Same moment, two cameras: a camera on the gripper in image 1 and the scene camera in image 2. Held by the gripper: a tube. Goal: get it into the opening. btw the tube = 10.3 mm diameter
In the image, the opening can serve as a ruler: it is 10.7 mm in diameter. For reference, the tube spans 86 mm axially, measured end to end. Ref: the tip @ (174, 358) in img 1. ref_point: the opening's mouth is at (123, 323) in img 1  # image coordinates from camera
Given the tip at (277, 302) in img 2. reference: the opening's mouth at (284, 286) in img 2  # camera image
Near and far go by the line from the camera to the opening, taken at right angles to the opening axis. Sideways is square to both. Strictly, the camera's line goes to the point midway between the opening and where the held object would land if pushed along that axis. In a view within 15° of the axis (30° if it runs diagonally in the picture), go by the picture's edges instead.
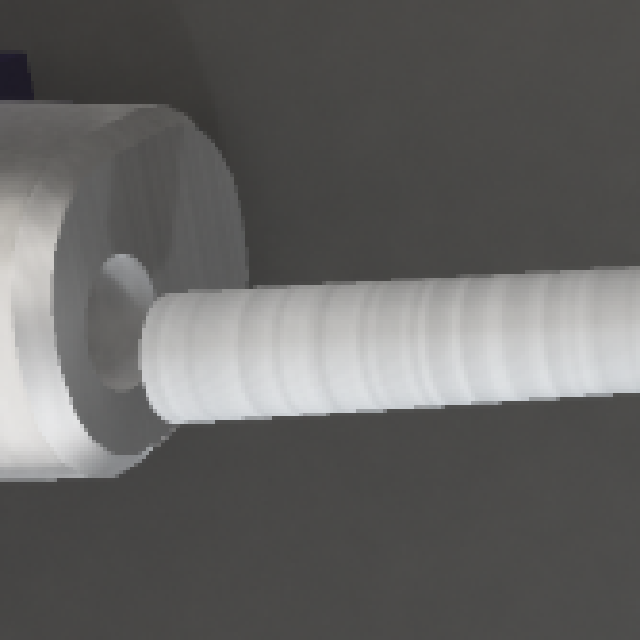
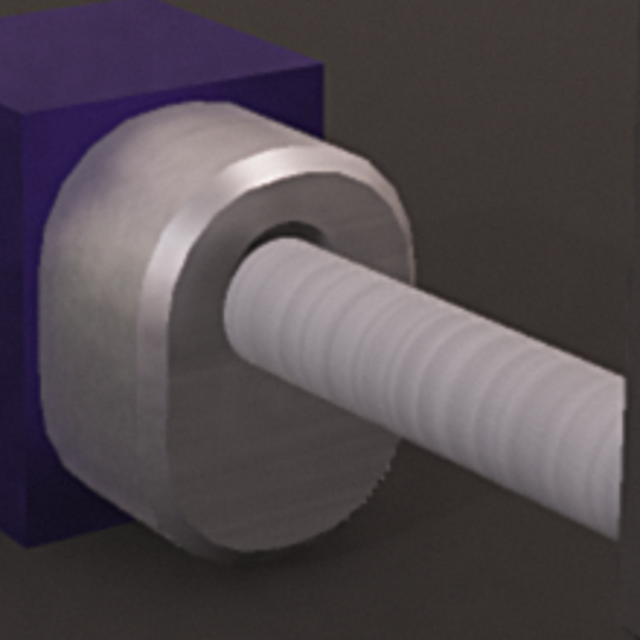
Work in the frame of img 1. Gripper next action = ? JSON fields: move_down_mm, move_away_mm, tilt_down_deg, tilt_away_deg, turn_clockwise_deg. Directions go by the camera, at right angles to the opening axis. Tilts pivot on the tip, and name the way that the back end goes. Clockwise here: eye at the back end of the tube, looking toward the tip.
{"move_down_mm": -2.8, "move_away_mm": -0.9, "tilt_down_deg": 3, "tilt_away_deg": 1, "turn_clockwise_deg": 0}
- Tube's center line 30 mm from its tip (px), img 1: (568, 333)
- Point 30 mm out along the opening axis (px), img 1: (525, 317)
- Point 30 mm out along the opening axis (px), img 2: (521, 403)
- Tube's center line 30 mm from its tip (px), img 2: (535, 420)
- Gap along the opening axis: 3.3 mm
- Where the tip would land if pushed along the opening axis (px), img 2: (253, 290)
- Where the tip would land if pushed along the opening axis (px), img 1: (129, 359)
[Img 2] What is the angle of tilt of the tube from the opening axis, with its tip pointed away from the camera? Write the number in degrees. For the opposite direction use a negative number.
-3
